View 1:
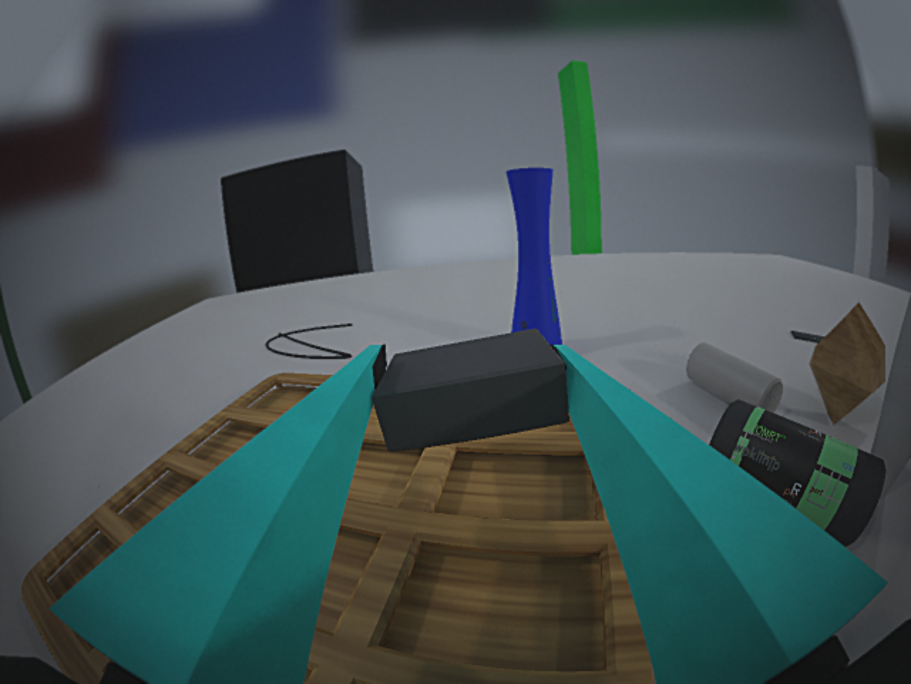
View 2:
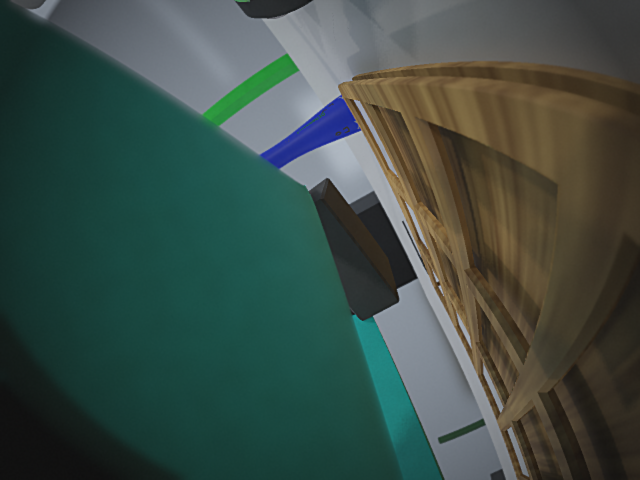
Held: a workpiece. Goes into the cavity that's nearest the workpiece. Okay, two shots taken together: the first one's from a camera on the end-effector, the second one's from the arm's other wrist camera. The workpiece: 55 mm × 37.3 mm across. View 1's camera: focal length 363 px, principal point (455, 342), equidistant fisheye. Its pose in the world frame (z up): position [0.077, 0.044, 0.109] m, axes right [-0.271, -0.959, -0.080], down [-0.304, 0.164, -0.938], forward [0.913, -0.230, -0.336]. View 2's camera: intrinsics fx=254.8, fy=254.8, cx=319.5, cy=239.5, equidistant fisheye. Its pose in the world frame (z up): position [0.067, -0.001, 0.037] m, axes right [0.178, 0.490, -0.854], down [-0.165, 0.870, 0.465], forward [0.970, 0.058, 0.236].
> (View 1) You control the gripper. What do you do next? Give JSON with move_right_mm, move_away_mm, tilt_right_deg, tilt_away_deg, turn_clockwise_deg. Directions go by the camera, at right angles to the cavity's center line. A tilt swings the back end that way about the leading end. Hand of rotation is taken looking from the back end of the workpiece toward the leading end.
{"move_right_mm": 14.7, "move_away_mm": 0.3, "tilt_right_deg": 7, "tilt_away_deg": -3, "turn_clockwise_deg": 12}
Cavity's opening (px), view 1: (518, 477)
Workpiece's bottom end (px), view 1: (476, 412)
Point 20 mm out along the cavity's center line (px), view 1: (519, 435)
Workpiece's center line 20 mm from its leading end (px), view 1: (465, 357)
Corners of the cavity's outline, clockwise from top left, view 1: (455, 443), (589, 447), (598, 517), (431, 508)
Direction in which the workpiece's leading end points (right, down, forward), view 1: [0.19, 0.94, 0.27]
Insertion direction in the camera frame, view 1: [0.08, 0.94, 0.34]
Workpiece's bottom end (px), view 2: (363, 234)
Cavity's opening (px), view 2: (410, 173)
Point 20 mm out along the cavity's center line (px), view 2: (369, 195)
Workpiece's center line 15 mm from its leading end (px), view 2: (336, 252)
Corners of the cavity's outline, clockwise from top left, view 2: (367, 106), (400, 117), (449, 248), (414, 204)
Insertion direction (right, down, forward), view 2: [0.85, -0.46, -0.24]
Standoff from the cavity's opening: 30 mm
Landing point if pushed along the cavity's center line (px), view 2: (423, 202)
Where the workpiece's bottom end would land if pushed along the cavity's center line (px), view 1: (480, 479)
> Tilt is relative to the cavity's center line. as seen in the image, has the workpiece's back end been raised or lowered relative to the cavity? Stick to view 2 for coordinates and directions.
it's been lowered.
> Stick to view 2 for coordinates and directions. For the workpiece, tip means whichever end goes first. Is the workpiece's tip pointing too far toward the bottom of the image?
No
